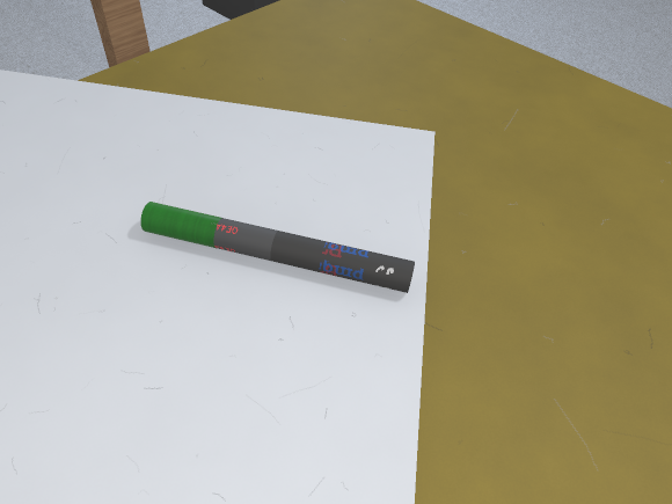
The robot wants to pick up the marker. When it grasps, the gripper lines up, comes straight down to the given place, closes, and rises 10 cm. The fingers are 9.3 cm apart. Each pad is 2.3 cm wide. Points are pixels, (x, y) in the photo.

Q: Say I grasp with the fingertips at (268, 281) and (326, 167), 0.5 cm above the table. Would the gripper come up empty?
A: No
